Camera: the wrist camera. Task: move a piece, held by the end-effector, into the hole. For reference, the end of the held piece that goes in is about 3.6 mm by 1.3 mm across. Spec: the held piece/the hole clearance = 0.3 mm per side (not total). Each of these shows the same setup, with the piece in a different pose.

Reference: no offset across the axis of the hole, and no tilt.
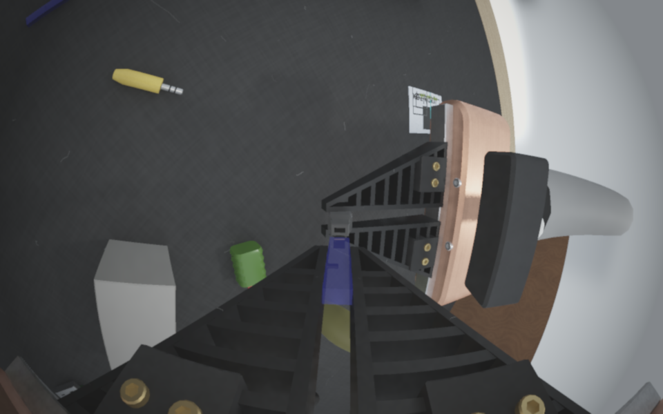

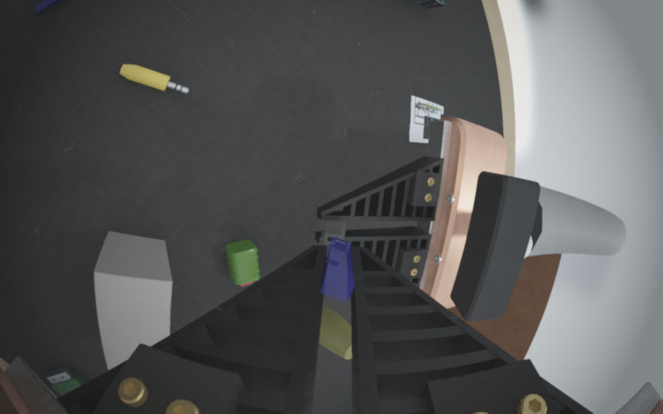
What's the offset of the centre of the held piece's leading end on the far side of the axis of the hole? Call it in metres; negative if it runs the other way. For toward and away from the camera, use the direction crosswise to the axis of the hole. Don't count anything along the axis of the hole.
-0.004
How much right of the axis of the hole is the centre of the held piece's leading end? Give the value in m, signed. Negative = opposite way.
0.003
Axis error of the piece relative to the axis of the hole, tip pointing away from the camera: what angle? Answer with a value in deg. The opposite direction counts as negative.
4
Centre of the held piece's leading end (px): (340, 240)
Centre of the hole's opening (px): (332, 239)

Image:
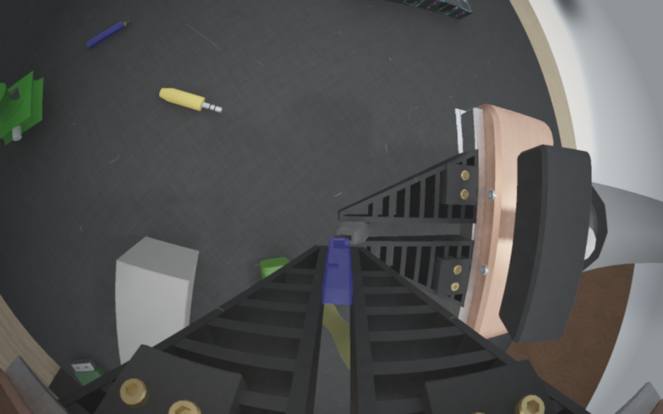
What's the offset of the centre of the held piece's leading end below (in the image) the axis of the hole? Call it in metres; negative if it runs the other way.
0.000
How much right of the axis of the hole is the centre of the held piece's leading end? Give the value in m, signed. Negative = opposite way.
-0.002
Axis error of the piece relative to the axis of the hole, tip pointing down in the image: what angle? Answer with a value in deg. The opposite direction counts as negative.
-9
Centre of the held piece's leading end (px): (339, 236)
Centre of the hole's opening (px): (345, 237)

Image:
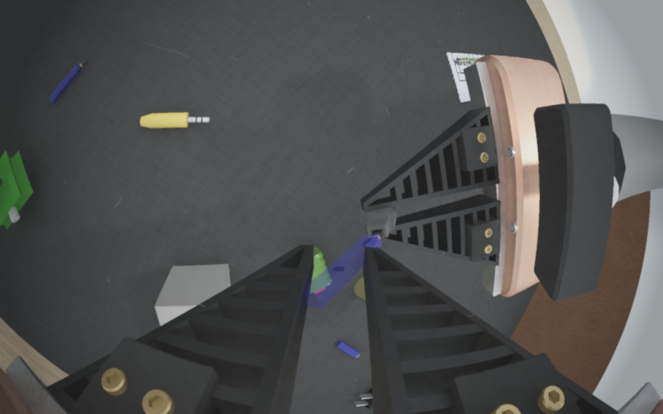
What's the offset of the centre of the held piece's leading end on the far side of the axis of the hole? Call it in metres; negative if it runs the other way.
-0.001
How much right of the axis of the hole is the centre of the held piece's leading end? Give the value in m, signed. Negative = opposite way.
0.001
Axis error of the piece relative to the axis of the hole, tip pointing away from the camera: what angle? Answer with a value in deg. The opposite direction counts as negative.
-9
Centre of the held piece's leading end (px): (380, 232)
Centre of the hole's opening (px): (377, 232)

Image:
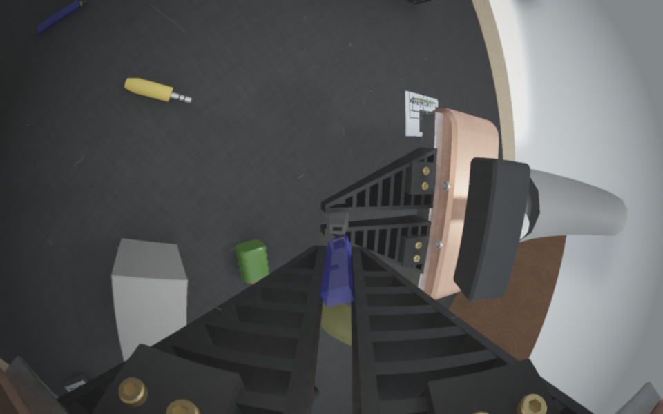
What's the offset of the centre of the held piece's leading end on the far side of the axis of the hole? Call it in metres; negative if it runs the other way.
-0.003
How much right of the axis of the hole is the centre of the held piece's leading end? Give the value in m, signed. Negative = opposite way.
0.001
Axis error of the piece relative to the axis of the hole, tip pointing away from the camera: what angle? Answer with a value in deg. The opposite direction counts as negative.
0
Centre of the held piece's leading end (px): (339, 236)
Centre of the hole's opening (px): (337, 229)

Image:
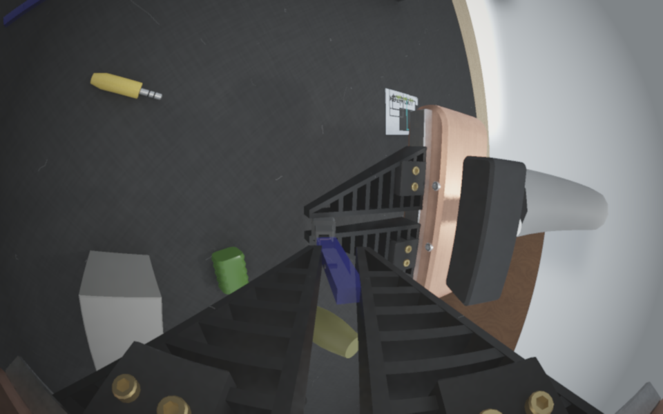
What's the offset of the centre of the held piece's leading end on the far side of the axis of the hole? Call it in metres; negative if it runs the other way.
-0.003
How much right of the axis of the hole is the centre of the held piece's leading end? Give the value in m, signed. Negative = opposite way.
0.000
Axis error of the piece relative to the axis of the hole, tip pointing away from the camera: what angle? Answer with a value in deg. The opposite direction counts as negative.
-1
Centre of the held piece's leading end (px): (323, 236)
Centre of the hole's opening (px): (324, 236)

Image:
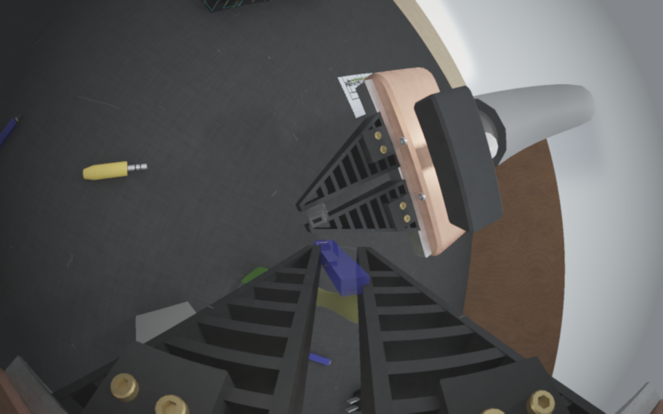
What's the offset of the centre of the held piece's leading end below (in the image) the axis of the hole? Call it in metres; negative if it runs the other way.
0.002
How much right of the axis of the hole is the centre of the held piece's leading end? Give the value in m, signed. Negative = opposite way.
0.000
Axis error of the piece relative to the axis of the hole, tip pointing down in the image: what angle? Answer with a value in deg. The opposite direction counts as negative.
3
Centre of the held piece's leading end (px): (319, 241)
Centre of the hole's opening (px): (317, 220)
